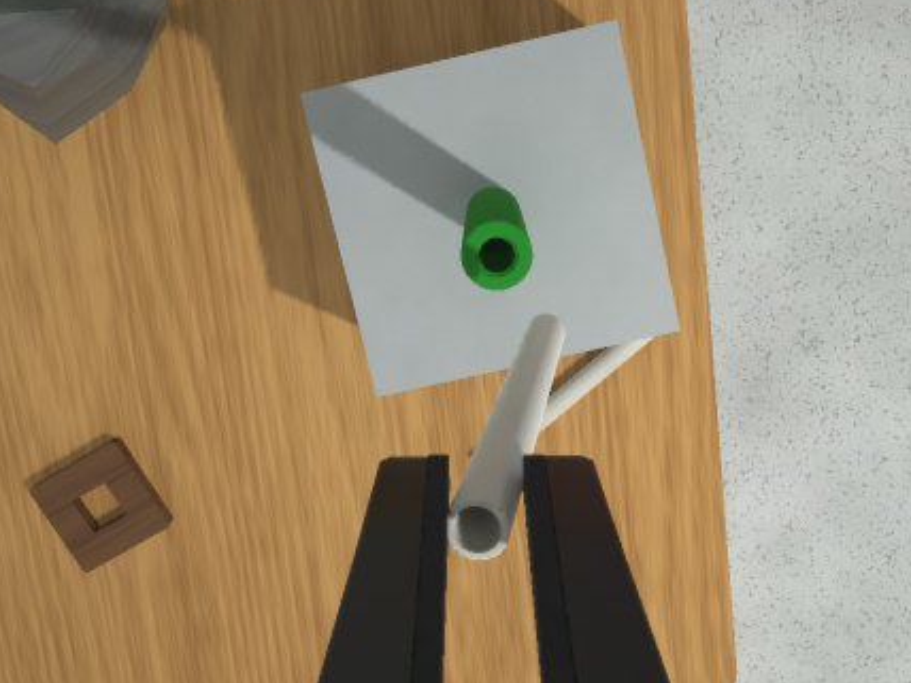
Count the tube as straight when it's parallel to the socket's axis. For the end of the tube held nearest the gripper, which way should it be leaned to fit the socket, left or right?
right

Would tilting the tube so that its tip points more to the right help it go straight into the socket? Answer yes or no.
no

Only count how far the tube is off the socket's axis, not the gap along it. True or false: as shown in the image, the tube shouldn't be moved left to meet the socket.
False

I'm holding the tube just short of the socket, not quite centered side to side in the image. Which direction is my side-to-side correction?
Leftward.

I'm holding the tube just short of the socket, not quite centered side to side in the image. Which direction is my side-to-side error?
Rightward.

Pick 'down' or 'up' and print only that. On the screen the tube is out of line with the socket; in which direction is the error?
down

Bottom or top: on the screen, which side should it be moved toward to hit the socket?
top

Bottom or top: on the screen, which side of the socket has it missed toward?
bottom
